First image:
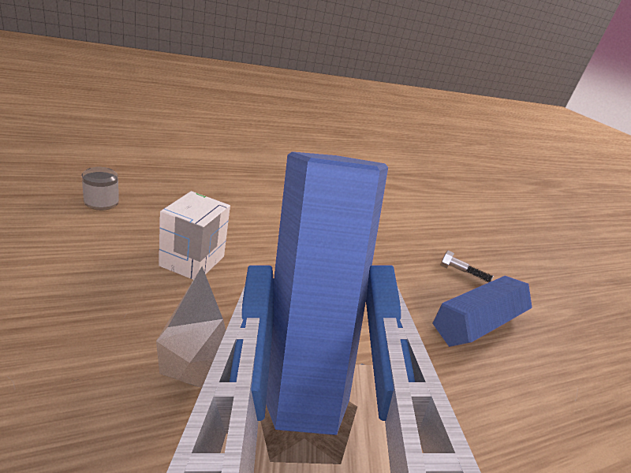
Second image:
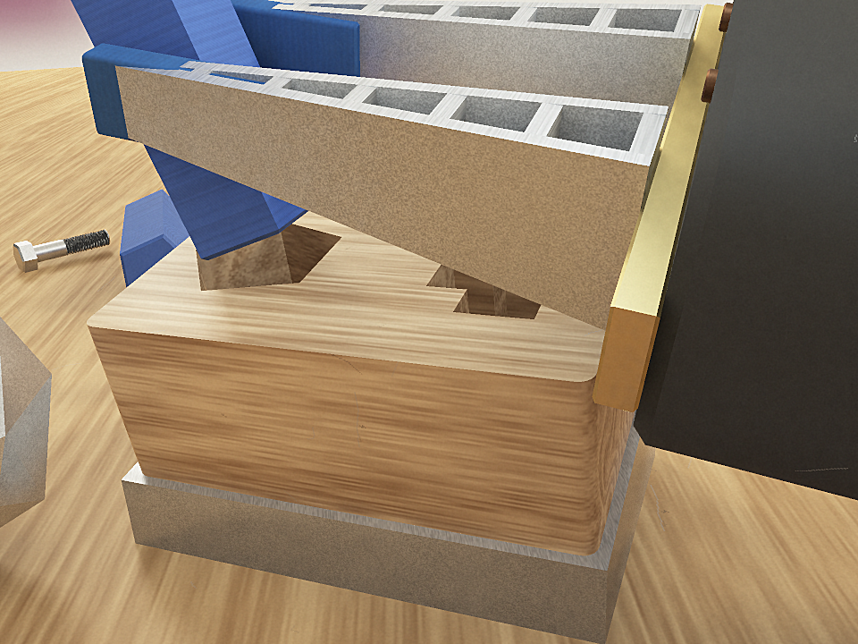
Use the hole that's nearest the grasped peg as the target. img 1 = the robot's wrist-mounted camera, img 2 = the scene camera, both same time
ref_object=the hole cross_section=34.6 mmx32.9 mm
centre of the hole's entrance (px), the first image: (306, 419)
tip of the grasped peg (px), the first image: (305, 408)
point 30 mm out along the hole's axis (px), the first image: (310, 356)
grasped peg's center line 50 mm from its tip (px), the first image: (325, 261)
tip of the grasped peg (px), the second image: (256, 231)
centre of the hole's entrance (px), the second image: (263, 254)
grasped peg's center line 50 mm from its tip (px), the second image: (150, 8)
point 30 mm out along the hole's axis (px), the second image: (233, 126)
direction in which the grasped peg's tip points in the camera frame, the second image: [0.37, 0.87, 0.32]
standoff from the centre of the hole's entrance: 6.0 mm
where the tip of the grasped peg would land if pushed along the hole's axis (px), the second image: (262, 256)
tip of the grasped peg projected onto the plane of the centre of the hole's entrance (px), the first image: (304, 419)
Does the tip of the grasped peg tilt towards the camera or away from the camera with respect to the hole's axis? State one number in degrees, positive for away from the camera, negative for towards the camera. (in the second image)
-14
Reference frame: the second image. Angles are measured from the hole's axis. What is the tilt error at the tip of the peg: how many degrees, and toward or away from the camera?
14° toward the camera
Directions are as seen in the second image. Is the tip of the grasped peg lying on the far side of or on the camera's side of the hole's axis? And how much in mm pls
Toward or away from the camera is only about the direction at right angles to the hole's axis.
camera's side, 0.5 mm
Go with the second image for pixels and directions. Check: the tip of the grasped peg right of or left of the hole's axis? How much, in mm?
left, 0.3 mm
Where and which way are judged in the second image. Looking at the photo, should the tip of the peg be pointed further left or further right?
It should be pointed further left.
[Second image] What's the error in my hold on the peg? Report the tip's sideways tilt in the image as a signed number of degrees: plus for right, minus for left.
12°
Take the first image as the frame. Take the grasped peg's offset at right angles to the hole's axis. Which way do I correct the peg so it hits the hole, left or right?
right
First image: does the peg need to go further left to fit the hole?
no
